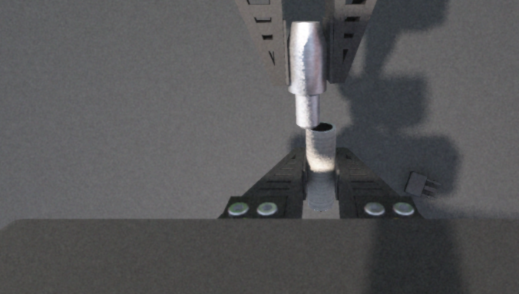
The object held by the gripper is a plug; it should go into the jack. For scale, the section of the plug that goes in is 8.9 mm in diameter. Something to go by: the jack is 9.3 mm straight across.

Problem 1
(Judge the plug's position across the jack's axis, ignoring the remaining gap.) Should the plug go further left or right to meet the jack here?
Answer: right
